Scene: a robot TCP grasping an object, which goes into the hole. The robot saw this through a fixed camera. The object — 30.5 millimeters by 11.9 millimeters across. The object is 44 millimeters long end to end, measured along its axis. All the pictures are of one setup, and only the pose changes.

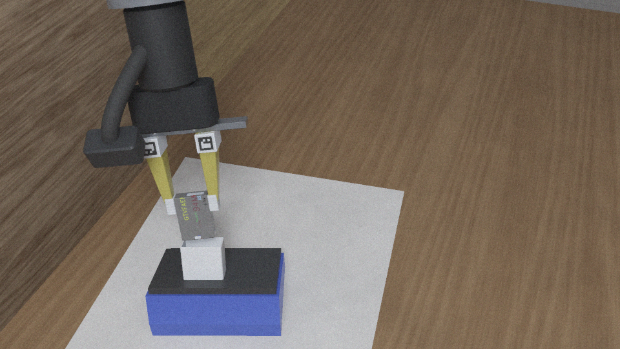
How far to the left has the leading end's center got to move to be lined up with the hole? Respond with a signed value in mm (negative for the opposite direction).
-2.1
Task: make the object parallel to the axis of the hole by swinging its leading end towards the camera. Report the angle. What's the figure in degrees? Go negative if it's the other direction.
-1
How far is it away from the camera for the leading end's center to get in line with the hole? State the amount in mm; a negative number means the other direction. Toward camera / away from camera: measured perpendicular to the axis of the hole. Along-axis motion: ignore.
+4.1
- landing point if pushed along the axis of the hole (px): (200, 244)
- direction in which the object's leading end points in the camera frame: [0.11, 0.92, 0.38]

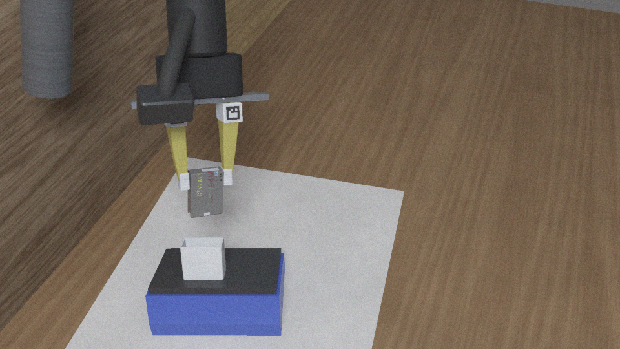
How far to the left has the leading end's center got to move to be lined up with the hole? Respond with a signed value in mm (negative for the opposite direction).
+5.1
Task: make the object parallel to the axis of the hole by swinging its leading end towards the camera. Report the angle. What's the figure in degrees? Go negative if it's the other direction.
+1
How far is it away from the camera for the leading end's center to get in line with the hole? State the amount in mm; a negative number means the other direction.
-0.9
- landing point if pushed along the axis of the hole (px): (207, 241)
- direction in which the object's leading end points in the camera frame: [-0.08, 0.92, 0.39]

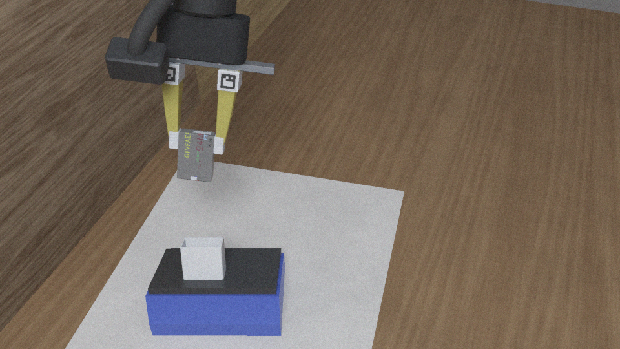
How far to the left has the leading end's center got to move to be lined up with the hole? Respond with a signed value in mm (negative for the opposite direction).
-1.2
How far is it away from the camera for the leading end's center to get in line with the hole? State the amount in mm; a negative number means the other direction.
+7.3
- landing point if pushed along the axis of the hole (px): (201, 246)
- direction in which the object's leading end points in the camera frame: [-0.12, 0.92, 0.38]

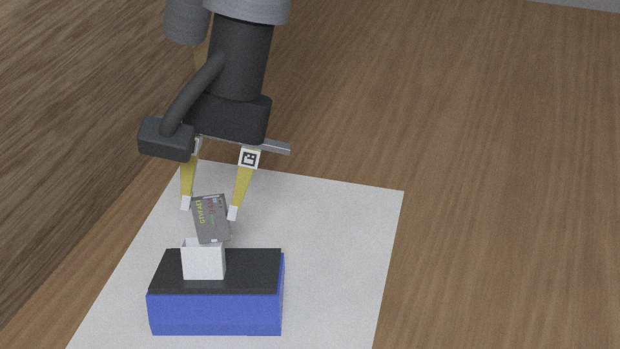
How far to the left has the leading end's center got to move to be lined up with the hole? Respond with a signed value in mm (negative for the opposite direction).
+13.1
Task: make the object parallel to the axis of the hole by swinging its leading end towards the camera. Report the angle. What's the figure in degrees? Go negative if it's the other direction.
-5
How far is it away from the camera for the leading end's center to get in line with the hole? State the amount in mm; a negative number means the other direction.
+3.0
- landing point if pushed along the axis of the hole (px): (216, 242)
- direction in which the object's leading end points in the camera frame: [0.15, 0.94, 0.31]

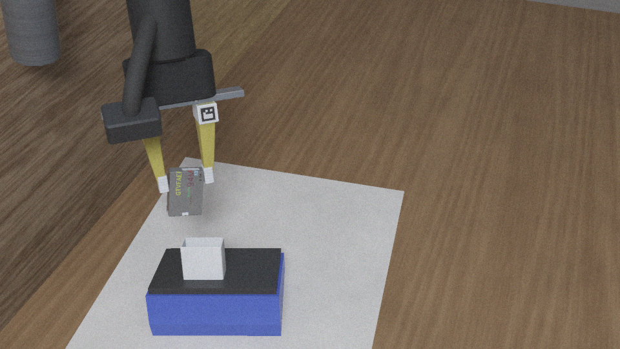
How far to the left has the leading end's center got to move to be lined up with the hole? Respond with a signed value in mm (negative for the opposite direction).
-14.0
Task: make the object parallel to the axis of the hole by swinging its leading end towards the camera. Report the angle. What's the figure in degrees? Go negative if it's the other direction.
-1
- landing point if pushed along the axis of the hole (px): (187, 243)
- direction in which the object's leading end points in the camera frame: [-0.10, 0.93, 0.34]

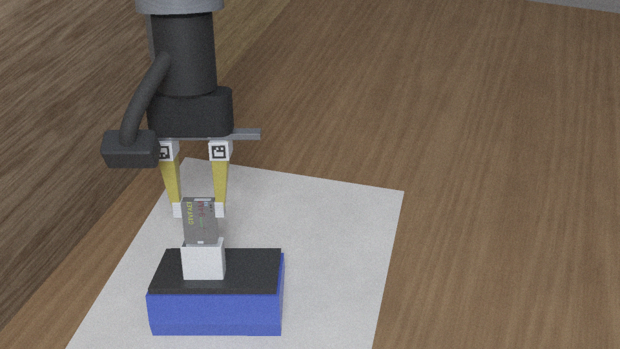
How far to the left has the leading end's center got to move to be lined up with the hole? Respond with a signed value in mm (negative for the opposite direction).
0.0
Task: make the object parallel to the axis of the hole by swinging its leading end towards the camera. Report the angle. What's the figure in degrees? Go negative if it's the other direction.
0
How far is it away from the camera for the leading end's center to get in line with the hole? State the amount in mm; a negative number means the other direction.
0.0
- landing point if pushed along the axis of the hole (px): (202, 242)
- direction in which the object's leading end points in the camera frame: [0.02, 0.92, 0.38]

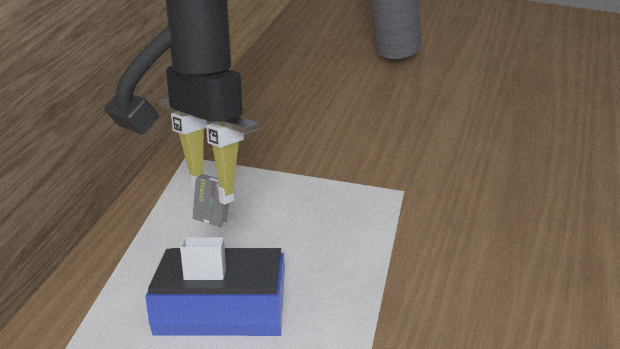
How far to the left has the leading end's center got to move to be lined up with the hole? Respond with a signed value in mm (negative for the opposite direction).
+8.7
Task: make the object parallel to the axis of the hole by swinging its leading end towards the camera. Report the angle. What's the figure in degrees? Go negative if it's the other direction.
+2
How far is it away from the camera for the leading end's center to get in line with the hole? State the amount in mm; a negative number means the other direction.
-8.7
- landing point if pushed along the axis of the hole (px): (211, 236)
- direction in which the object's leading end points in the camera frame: [-0.14, 0.91, 0.39]

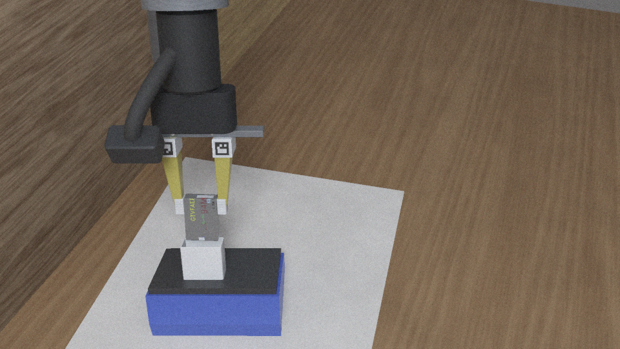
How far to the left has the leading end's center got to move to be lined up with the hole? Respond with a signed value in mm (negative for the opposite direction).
+1.2
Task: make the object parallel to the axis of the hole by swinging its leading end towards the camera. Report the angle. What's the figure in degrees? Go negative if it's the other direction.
+1
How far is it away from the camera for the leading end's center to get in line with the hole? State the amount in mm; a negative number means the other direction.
-4.3
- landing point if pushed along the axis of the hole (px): (203, 239)
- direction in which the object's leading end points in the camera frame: [-0.02, 0.92, 0.39]
